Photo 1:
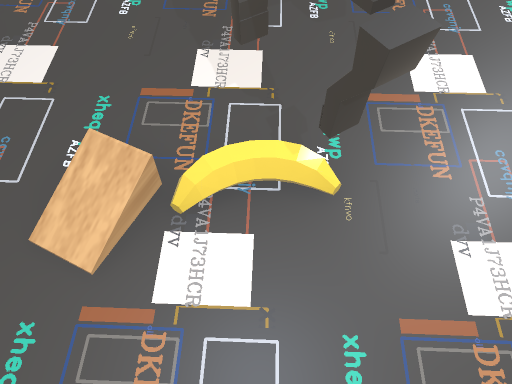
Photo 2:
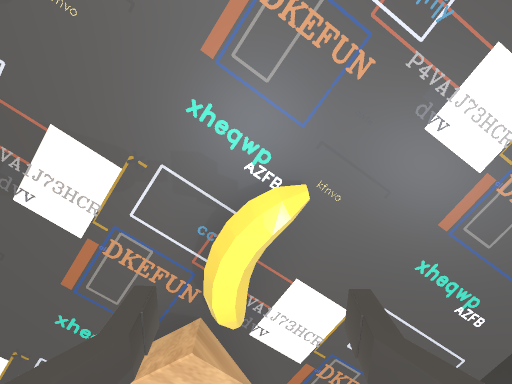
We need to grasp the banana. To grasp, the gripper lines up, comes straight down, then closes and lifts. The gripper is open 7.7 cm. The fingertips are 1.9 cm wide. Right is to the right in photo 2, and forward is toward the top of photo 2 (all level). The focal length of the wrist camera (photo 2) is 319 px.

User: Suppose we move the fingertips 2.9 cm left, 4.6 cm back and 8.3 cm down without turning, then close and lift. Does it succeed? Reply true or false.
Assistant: true
